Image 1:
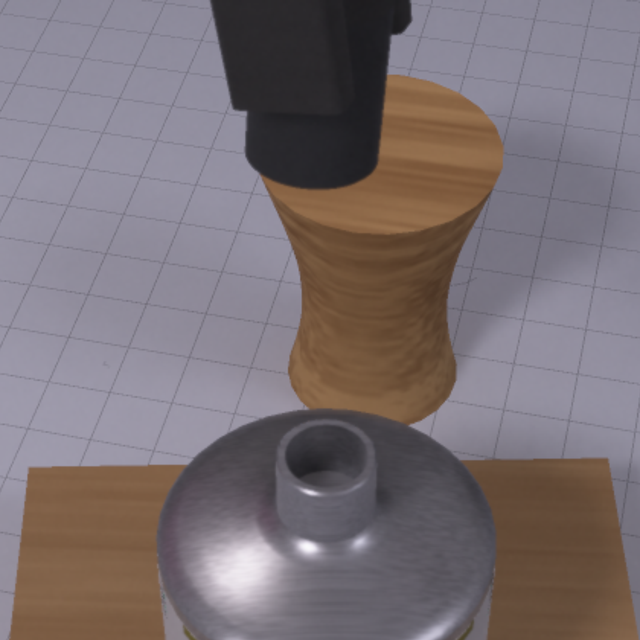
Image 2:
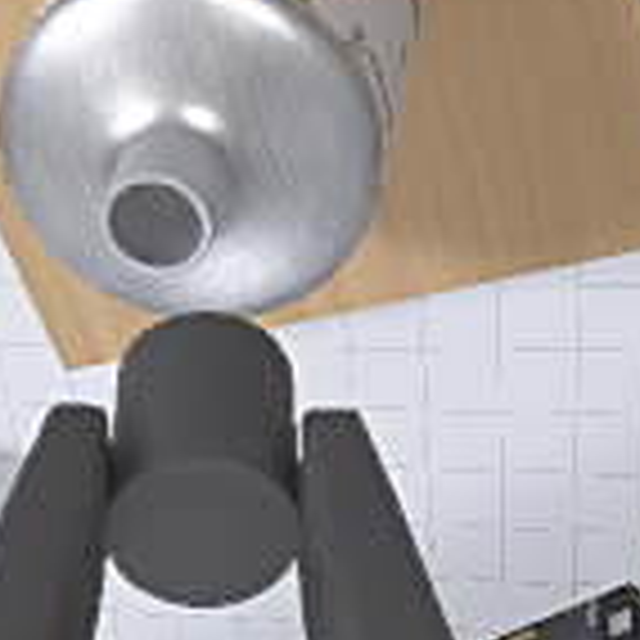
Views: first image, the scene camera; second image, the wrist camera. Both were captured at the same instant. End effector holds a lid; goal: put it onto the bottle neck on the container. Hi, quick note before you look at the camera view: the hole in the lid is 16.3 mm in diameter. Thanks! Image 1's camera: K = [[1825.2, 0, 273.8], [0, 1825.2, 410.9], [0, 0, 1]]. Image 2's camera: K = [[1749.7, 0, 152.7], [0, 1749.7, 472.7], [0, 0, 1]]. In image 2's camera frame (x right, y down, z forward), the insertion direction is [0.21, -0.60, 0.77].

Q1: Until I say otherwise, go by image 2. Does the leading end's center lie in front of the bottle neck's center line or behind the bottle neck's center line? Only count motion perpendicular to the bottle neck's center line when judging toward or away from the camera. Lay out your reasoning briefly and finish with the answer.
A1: Image 2: leading end at (205, 384), bottle neck at (155, 225)
Image 1: leading end at (311, 155), bottle neck at (326, 455)
Let g be the gap along the axis, d the offset away from image 2's camera, and s the offset to the right in image 2
s ≈ 12.5 mm
In image 2 it looks 13.6 mm out along the axis: 0.54 g + 0.84 d - 0.04 s = 13.6
In image 1 it looks 43.3 mm out along the axis: 0.65 g - 0.46 d + 0.6 s = 43.3
Solving: g = 46.0 mm, d = -12.8 mm
=> In front
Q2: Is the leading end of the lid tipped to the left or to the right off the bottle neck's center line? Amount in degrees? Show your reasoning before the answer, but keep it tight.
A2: Leading end at (205, 384)
20 mm back along its center line: (203, 500)
If it were straight, that would be at (166, 497)
The difference has a component of 35.1 px to the right
At about 9.98 px/mm, that's 35.1 / 9.98 = 3.5 mm
Its back end leans asin(3.5 / 20) = 10° that way, so its leading end points to the left
=> 10 deg left
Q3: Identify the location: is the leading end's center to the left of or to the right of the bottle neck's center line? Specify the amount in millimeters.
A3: 12.5 mm right
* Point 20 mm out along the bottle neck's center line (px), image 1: (326, 367)
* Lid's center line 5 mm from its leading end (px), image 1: (313, 125)
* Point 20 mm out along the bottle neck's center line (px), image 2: (120, 304)
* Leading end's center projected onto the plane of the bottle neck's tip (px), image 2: (273, 182)
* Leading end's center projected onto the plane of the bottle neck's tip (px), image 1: (312, 374)
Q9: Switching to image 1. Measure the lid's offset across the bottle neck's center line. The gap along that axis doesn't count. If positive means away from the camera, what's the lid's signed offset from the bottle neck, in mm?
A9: +17.5 mm
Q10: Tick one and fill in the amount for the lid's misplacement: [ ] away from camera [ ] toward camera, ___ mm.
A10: Away from camera, 17.5 mm
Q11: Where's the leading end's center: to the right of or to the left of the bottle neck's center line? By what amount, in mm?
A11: 2.3 mm left
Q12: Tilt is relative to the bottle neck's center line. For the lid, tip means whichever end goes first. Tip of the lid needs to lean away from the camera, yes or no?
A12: Yes
